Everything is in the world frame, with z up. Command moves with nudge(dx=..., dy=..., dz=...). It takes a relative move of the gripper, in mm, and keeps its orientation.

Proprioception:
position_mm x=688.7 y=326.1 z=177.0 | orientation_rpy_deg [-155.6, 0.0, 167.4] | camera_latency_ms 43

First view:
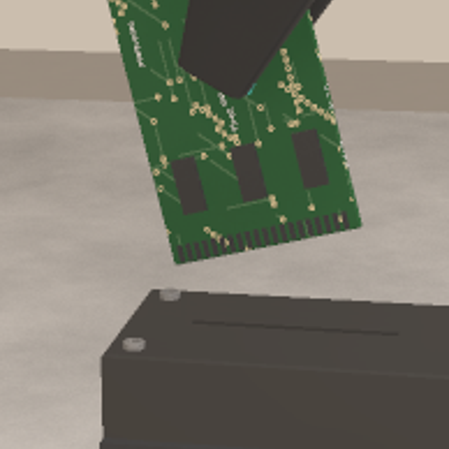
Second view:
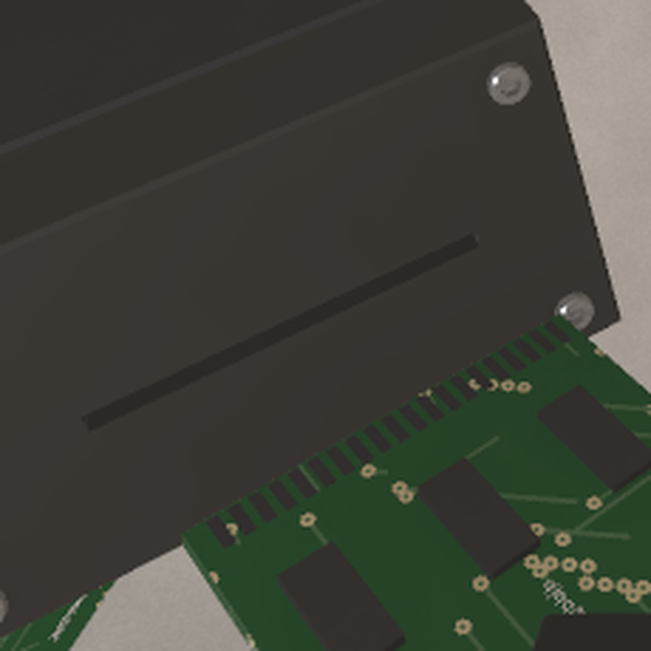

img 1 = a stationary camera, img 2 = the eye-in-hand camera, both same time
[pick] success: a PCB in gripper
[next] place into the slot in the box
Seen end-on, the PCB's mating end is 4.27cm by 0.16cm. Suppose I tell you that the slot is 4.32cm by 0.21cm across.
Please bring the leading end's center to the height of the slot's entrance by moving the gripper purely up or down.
nudge(dx=0.0, dy=0.0, dz=-16.6)
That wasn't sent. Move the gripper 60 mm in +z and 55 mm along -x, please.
nudge(dx=-55.0, dy=0.0, dz=60.0)
